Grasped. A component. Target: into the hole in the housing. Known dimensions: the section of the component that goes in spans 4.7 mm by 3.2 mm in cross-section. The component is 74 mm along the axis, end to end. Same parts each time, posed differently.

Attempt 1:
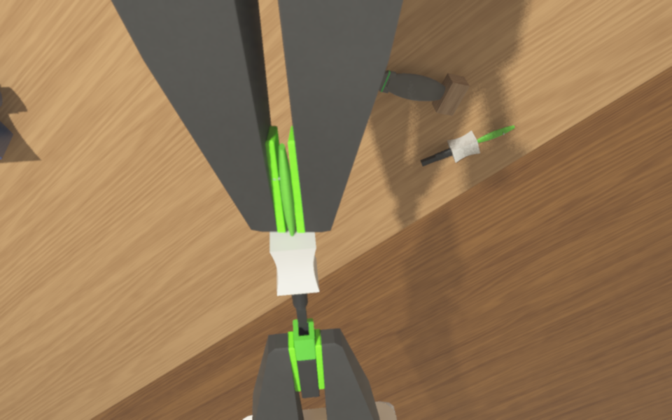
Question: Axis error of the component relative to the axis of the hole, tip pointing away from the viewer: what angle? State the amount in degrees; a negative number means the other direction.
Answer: 0

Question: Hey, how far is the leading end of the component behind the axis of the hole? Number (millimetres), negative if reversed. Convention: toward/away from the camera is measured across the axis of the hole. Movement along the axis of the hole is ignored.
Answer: 0

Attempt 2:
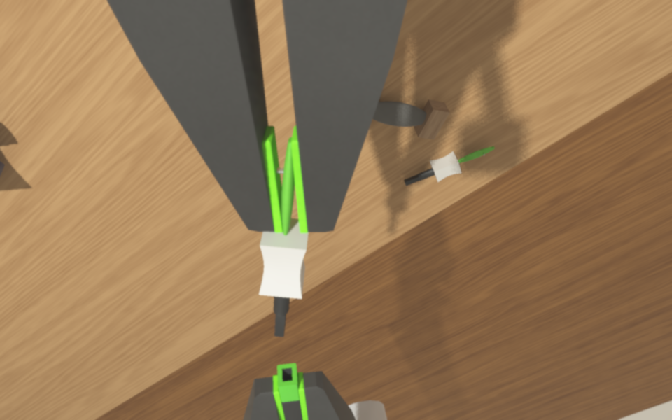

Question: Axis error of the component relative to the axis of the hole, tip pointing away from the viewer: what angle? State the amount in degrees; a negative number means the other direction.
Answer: -5

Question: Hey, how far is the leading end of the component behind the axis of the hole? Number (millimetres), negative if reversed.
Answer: +1

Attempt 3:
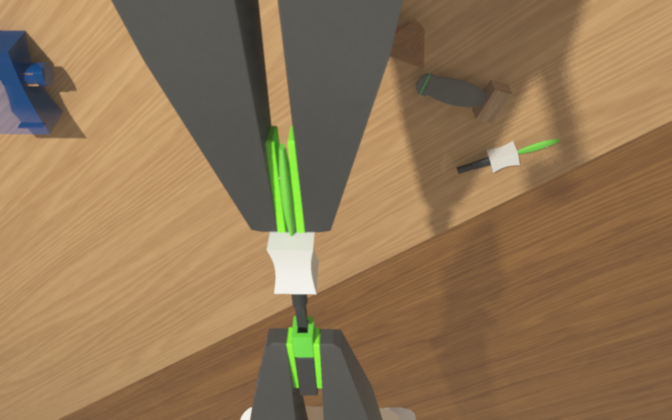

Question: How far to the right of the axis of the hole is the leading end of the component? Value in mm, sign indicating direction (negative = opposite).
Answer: 0

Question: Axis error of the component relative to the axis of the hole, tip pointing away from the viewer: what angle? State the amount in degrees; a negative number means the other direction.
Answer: 0

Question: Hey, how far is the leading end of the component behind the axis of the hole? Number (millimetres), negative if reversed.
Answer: 0

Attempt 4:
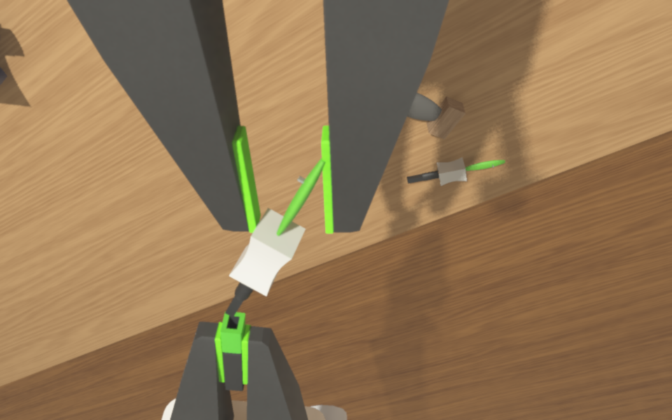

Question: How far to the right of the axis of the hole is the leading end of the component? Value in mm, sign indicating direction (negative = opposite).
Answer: 0

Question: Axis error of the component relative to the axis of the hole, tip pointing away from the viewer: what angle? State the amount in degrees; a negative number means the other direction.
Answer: +5

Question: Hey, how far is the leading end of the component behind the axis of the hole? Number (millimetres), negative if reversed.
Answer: 0
